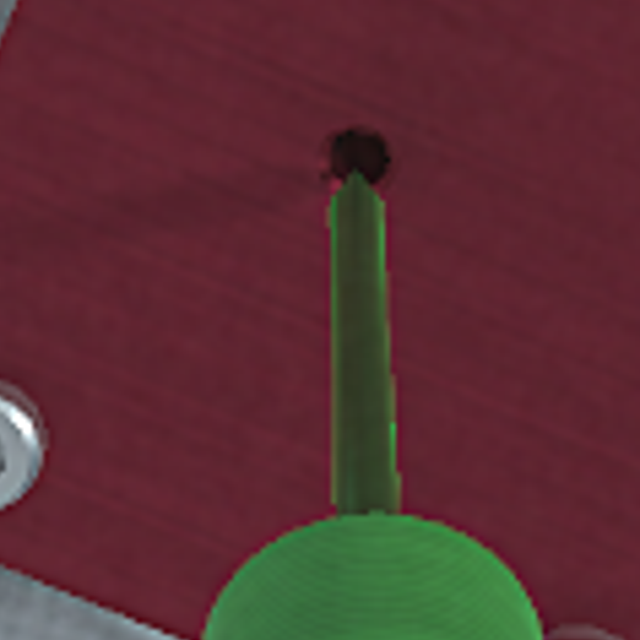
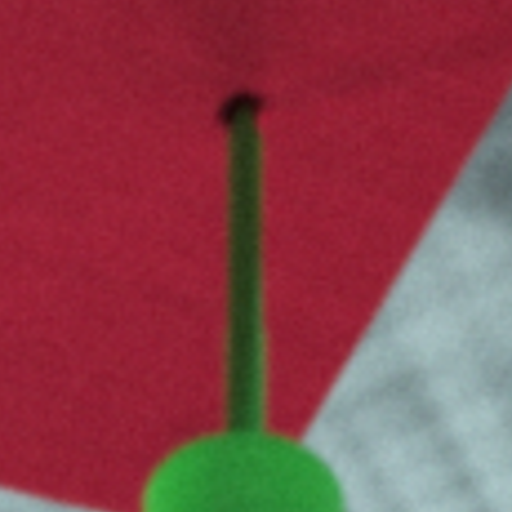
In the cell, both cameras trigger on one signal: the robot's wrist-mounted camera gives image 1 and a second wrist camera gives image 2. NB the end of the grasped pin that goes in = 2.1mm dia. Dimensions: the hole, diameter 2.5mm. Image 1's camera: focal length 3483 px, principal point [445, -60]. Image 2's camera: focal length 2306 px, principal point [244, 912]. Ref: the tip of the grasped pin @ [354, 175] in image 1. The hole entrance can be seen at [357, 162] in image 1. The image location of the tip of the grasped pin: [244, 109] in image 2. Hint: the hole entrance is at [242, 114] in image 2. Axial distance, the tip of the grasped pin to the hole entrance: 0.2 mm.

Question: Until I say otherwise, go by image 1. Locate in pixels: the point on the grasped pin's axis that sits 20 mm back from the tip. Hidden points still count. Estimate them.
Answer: [363, 414]
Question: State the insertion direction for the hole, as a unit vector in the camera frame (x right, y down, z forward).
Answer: [0.08, -0.34, 0.94]
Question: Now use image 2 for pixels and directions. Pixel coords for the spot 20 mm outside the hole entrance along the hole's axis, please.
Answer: [284, 323]
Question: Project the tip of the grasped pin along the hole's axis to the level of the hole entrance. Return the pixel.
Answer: [244, 108]
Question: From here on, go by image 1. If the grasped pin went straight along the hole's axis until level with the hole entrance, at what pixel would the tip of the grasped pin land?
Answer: [355, 173]
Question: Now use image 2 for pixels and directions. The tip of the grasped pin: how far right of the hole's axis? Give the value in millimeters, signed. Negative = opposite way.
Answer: 0.2
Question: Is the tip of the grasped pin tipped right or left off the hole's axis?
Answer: Right
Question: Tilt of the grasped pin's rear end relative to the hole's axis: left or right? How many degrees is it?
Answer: 7° left
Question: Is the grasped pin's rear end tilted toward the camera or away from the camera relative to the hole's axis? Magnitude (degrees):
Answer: 2° toward
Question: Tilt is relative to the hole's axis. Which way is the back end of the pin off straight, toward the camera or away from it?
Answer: Toward the camera, by 2°.
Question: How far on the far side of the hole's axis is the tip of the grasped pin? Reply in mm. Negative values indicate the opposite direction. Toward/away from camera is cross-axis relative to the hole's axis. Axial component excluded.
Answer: -0.4
